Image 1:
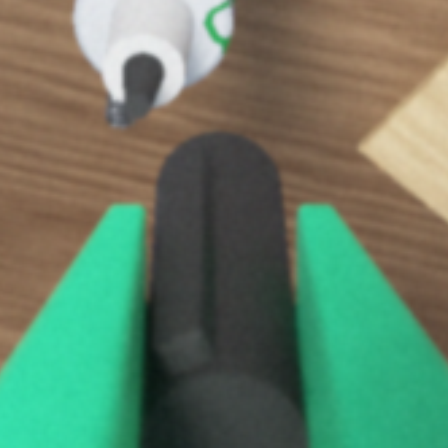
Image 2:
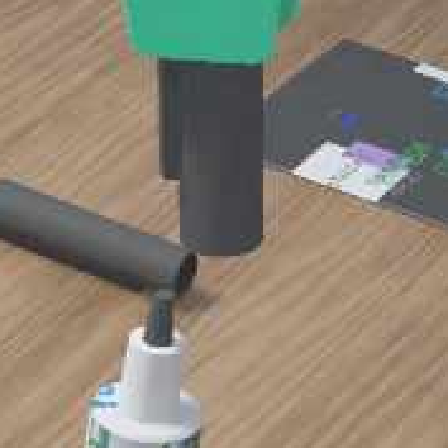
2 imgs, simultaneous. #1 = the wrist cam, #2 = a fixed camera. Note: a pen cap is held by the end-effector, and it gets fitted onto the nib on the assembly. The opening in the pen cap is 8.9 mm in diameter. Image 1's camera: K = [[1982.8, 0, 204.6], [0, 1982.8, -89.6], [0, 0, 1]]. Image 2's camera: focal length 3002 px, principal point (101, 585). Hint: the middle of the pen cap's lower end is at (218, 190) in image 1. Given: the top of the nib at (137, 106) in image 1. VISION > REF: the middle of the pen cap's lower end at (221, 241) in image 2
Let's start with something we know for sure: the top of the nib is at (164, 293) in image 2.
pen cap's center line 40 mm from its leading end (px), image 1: (222, 403)
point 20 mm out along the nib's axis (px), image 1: (115, 224)
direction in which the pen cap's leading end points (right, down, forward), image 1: [0.00, -0.21, 0.98]
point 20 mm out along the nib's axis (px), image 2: (184, 154)
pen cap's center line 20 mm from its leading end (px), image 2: (220, 93)
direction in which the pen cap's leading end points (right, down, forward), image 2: [0.03, 0.87, 0.50]
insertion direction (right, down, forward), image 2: [-0.11, 0.81, 0.57]
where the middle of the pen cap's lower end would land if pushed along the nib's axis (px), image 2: (215, 277)
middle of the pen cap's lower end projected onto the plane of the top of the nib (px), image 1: (221, 160)

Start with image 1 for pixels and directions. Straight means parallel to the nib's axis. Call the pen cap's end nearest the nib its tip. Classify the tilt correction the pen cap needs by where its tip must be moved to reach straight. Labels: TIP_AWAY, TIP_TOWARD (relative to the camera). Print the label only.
TIP_TOWARD

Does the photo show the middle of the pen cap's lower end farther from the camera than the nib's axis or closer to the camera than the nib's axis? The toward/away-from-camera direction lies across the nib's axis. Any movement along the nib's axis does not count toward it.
farther

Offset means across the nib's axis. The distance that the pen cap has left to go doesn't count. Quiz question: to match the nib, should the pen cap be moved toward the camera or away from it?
Toward it

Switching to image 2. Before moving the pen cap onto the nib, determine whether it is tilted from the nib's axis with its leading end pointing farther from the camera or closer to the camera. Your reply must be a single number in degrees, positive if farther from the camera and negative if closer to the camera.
-5

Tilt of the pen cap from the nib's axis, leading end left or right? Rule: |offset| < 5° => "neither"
right

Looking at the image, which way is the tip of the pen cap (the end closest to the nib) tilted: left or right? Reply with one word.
right

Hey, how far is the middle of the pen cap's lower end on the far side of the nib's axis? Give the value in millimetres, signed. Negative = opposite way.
6.4

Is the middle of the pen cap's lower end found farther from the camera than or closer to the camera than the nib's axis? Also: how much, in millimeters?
farther, 6.4 mm
